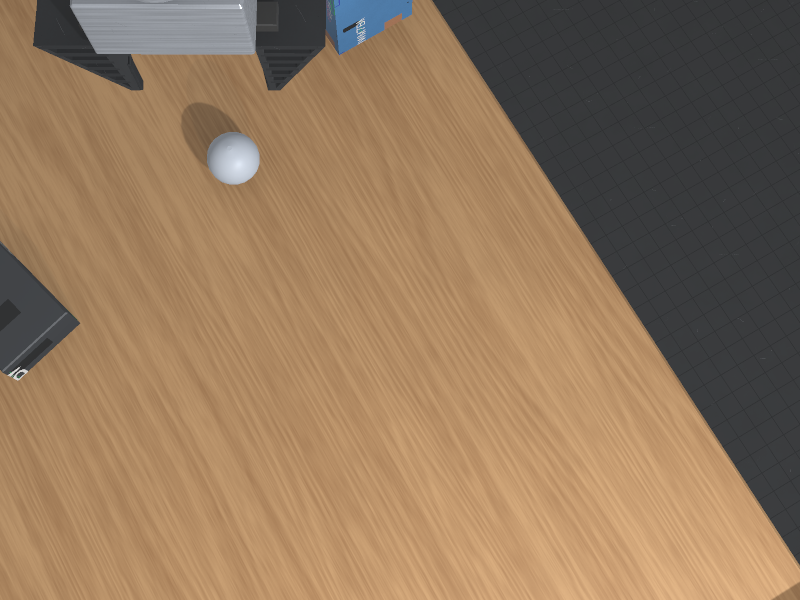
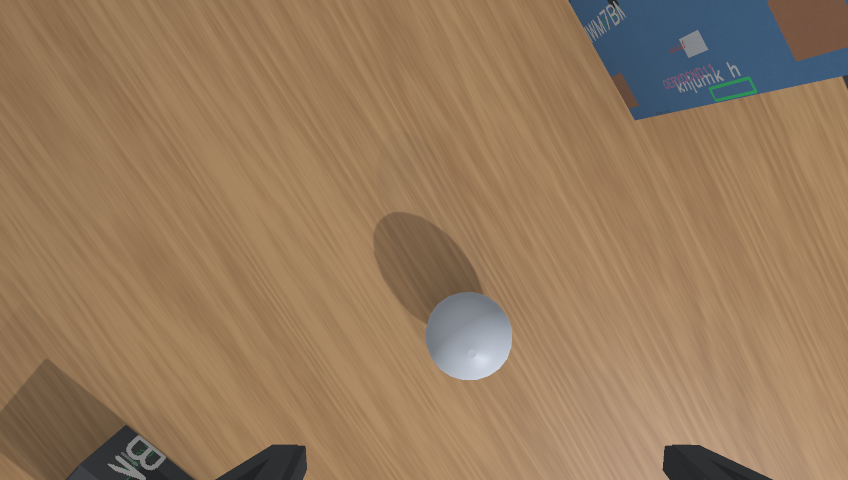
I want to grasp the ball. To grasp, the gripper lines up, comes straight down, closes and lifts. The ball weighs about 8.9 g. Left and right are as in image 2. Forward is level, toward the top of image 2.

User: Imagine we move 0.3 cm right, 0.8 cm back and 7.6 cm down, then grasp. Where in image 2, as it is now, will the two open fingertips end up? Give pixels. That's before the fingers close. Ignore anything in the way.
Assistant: (377, 339) and (560, 338)

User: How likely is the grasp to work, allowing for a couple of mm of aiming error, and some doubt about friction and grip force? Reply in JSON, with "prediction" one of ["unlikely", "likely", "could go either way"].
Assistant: {"prediction": "likely"}
